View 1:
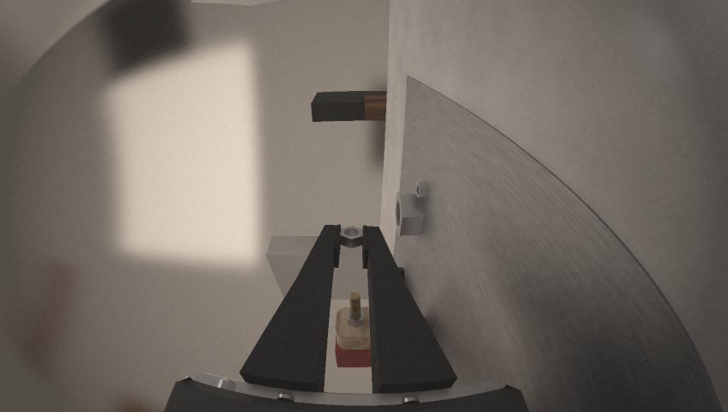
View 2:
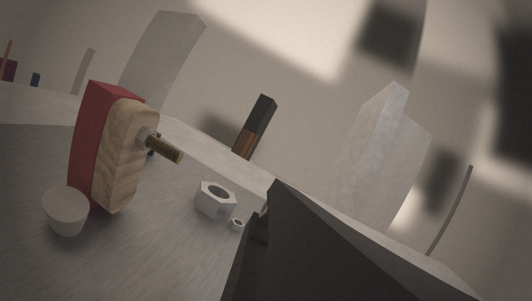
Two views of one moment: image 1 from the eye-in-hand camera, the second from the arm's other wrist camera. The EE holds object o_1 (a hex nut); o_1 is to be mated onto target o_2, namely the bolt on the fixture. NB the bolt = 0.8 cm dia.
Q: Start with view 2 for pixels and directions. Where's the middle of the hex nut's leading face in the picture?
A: (264, 206)

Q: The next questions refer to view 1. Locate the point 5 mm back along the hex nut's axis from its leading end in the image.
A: (351, 234)

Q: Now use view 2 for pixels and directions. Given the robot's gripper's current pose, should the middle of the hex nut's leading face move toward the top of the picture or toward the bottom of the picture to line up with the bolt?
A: up

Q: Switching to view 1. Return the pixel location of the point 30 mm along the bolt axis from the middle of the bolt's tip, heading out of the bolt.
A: (353, 262)

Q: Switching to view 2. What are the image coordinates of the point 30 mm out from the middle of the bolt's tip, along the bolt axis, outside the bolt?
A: (227, 183)

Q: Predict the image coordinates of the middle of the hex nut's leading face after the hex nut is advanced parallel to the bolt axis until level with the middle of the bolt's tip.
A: (174, 160)

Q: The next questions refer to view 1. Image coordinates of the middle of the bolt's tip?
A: (354, 295)

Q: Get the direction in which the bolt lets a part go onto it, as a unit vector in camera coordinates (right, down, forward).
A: [0.00, 0.92, 0.40]

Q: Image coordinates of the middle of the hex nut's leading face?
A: (351, 241)

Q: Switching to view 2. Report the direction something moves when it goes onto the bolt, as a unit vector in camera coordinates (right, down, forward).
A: [-0.88, -0.46, -0.11]

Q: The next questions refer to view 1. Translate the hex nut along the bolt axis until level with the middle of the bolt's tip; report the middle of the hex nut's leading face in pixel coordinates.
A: (353, 304)

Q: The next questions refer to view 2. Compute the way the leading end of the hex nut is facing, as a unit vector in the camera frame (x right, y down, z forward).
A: [-0.86, -0.51, -0.07]

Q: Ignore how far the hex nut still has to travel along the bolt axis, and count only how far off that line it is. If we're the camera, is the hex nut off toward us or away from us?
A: toward us

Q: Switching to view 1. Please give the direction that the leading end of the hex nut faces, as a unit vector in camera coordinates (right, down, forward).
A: [-0.05, 0.89, 0.44]

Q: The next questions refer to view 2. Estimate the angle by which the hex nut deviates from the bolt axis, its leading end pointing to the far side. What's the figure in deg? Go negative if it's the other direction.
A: 2

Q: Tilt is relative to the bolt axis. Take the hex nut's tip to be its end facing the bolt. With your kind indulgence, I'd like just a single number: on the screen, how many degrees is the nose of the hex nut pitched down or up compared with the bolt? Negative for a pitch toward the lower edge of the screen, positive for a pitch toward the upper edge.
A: +4°

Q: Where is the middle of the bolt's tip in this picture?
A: (180, 158)
